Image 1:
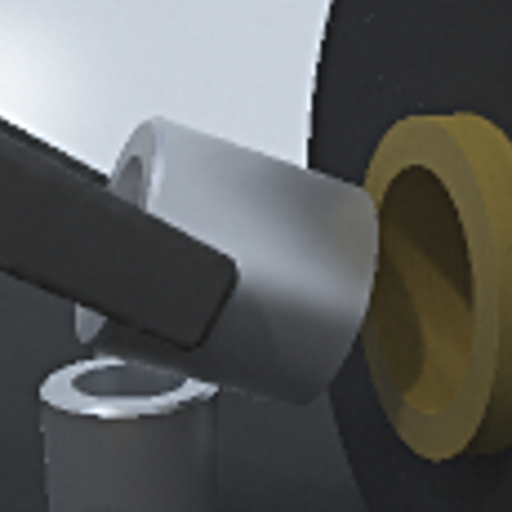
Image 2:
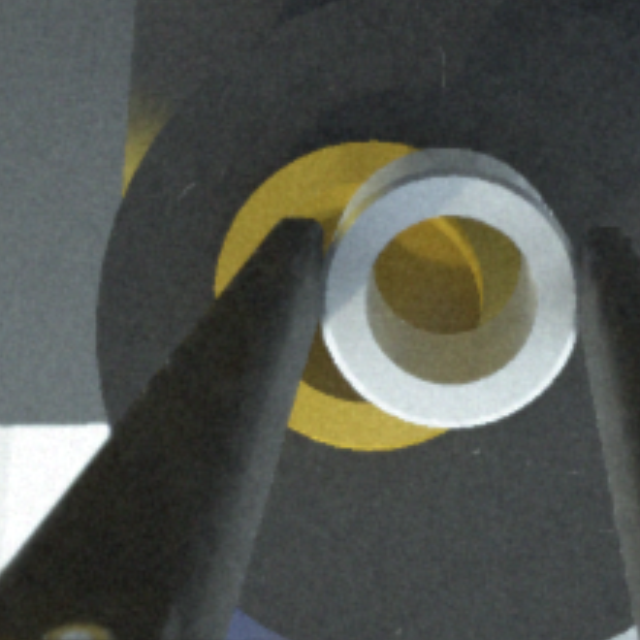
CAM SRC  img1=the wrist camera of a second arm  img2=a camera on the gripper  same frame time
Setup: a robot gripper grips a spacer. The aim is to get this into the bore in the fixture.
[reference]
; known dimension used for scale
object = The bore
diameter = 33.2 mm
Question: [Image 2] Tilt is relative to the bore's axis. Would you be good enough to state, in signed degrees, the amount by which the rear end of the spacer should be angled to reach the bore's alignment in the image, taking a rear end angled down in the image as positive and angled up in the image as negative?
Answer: -21°
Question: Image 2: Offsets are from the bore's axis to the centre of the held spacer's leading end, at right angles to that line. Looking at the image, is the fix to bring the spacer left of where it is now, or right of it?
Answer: The fix is to bring it left.
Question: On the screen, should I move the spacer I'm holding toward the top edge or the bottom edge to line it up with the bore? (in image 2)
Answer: bottom
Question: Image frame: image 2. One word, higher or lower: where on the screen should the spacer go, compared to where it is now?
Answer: lower
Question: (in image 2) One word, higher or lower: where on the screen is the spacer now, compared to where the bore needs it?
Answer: higher
